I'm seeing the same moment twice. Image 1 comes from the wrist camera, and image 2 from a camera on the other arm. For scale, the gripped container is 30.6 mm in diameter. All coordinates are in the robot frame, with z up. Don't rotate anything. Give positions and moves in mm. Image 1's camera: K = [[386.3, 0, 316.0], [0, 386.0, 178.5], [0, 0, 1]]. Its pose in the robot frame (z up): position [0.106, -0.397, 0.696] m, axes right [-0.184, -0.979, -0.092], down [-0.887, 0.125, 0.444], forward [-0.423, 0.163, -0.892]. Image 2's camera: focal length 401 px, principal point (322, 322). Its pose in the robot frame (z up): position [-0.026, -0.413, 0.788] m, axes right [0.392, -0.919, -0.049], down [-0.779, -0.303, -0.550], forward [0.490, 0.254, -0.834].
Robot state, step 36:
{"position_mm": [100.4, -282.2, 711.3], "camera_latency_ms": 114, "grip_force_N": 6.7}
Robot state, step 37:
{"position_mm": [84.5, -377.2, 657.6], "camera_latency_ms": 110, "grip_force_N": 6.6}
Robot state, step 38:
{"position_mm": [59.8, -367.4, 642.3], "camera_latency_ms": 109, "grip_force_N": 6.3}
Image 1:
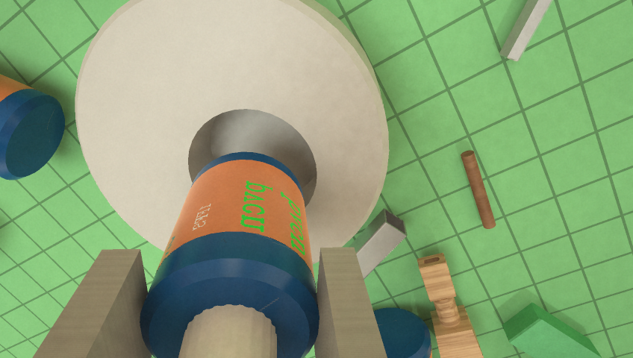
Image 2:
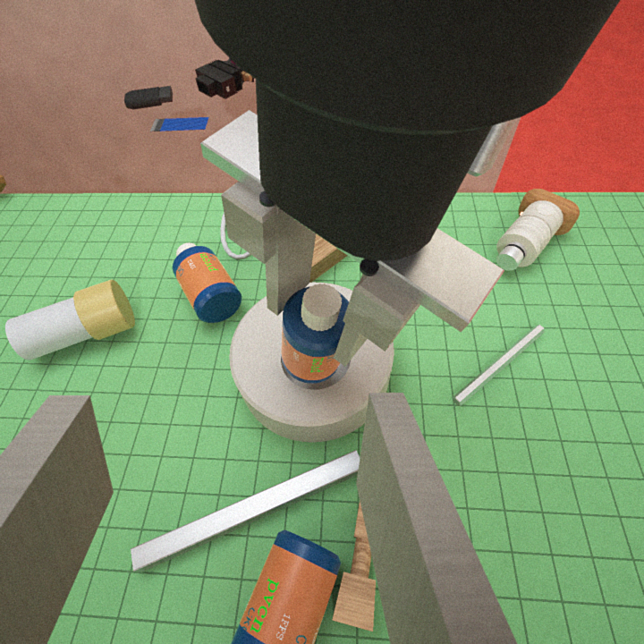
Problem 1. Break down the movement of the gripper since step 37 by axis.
[-24.7, 9.8, -15.3]

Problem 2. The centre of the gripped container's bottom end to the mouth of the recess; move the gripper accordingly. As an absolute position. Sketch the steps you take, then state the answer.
Now at [59.8, -367.4, 642.3]
Move by [4.4, -0.3, -8.3]
x: 59.8 + 4.4 = 64.2
y: -367.4 - 0.3 = -367.7
z: 642.3 - 8.3 = 634.0
Answer: [64.2, -367.7, 634.0]

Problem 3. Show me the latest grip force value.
6.3 N
